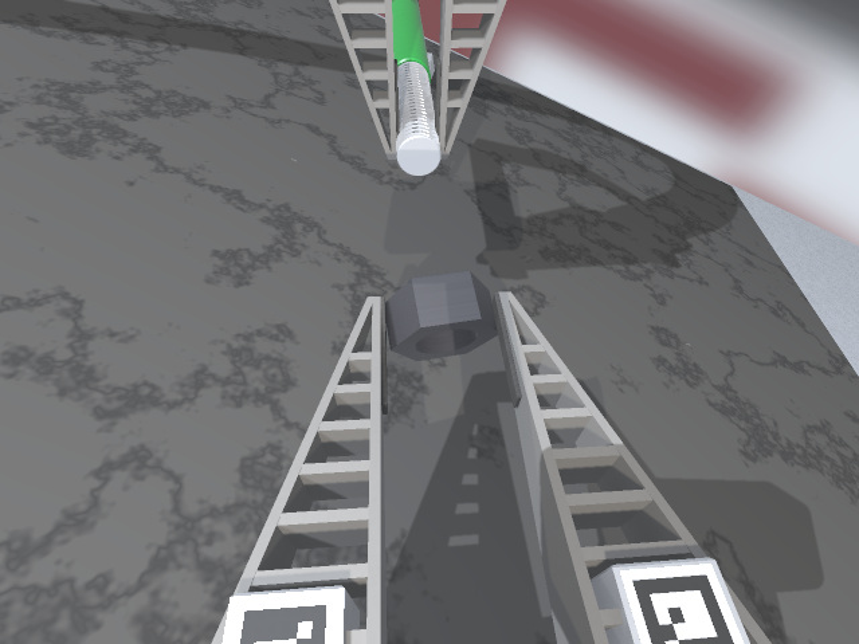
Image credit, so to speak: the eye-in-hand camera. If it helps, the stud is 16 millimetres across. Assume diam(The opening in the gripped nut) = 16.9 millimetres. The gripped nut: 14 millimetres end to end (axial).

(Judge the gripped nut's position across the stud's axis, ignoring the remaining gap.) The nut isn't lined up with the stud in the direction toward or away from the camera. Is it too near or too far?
Too far
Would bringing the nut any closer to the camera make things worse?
No
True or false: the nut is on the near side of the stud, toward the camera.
False
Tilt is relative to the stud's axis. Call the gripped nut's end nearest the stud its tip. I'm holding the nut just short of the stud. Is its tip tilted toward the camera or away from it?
Toward the camera.
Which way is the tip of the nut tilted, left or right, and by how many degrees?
Left, 4.9 degrees
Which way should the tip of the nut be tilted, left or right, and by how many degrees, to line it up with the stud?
Right, 4.9 degrees
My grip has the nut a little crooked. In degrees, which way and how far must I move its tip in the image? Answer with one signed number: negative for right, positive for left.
-4.9°
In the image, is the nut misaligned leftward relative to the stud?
No
